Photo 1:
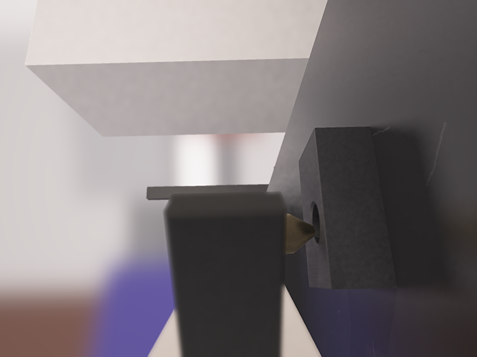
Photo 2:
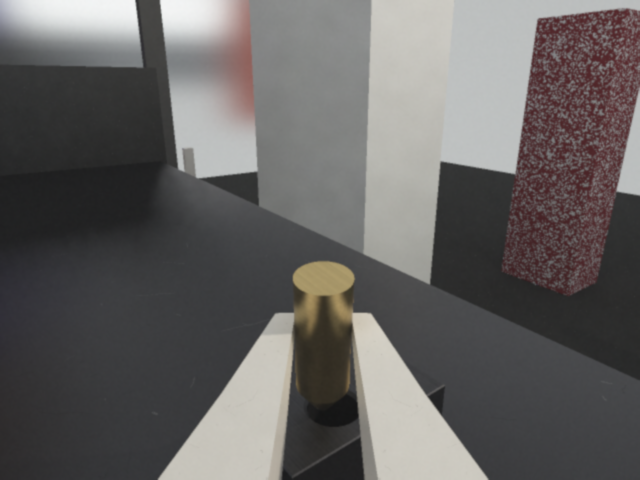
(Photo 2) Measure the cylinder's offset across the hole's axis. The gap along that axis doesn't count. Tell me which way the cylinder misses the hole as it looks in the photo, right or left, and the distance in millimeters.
Left, 4.1 millimeters
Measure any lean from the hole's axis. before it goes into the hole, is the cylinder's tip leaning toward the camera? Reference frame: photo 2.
no
